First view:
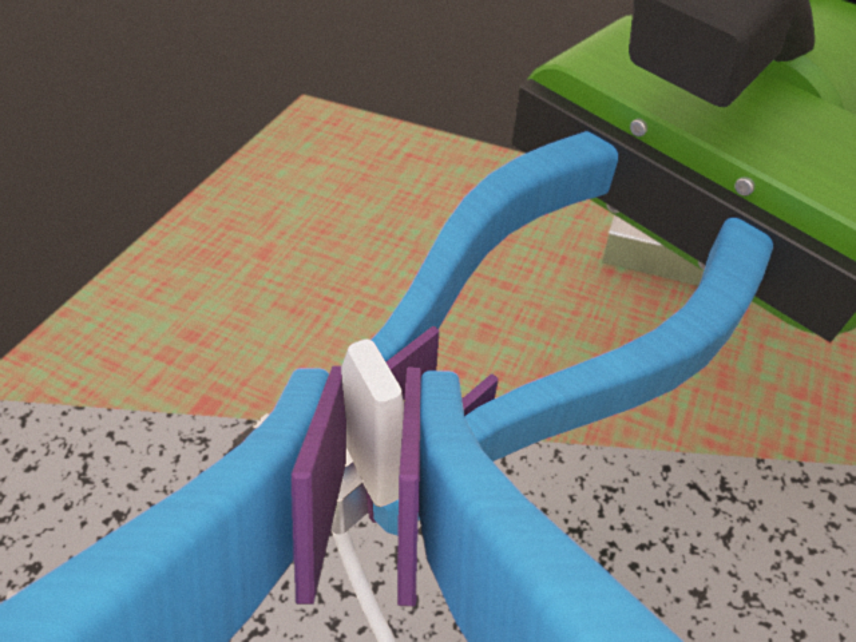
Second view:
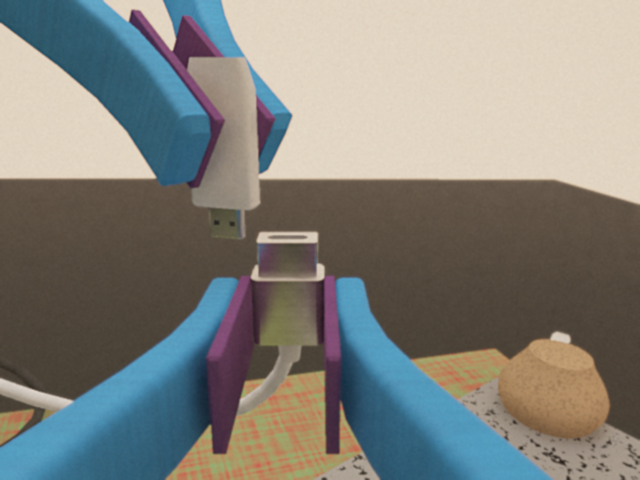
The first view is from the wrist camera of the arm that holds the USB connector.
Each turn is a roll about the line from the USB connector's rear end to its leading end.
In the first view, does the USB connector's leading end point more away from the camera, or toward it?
Away
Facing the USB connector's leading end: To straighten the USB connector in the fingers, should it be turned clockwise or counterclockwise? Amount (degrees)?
28° counterclockwise
